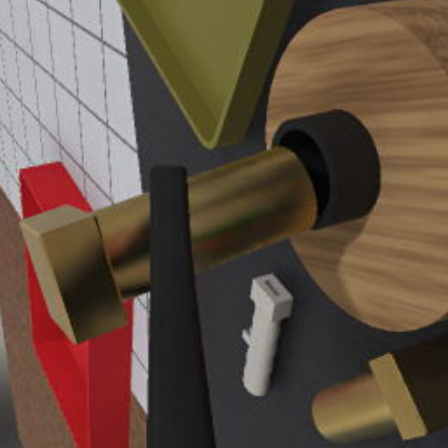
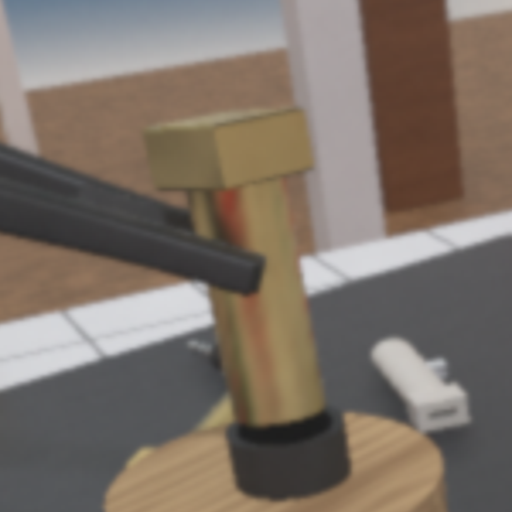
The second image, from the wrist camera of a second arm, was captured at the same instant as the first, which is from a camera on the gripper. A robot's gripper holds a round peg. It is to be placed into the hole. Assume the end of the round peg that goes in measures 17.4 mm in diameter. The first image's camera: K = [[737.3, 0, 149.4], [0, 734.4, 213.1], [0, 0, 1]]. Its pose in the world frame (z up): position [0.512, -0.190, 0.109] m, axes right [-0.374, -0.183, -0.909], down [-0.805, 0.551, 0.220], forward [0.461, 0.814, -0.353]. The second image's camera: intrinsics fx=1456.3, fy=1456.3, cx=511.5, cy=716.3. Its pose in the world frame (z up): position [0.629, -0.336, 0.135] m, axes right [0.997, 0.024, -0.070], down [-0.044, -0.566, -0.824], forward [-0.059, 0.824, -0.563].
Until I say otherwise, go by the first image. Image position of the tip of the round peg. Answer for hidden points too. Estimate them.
(290,188)
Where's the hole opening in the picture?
(301,175)
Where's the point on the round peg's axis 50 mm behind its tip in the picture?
(50,277)
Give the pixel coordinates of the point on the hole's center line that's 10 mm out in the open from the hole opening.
(257,185)
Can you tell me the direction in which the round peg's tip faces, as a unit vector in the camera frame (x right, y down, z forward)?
[0.90, -0.33, 0.28]
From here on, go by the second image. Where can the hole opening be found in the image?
(285,425)
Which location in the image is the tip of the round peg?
(279,410)
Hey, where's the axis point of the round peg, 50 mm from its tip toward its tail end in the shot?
(224,124)
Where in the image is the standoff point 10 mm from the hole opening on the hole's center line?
(276,374)
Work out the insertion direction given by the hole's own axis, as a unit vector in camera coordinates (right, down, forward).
[0.07, 0.82, 0.56]
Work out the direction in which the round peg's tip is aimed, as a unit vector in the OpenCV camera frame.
[0.12, 0.88, 0.46]
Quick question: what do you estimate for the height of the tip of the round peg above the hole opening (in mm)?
2.0 mm
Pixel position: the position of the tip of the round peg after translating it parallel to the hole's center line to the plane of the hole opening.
(281,420)
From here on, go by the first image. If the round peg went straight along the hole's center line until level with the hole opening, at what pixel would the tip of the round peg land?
(299,186)
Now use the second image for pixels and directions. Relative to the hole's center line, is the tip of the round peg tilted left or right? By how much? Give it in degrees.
right, 1°
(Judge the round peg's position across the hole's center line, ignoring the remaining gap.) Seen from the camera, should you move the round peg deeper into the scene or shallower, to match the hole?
Shallower
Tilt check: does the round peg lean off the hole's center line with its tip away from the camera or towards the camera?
towards
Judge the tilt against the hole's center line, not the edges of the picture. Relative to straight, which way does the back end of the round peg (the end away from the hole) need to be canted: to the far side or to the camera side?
Camera side
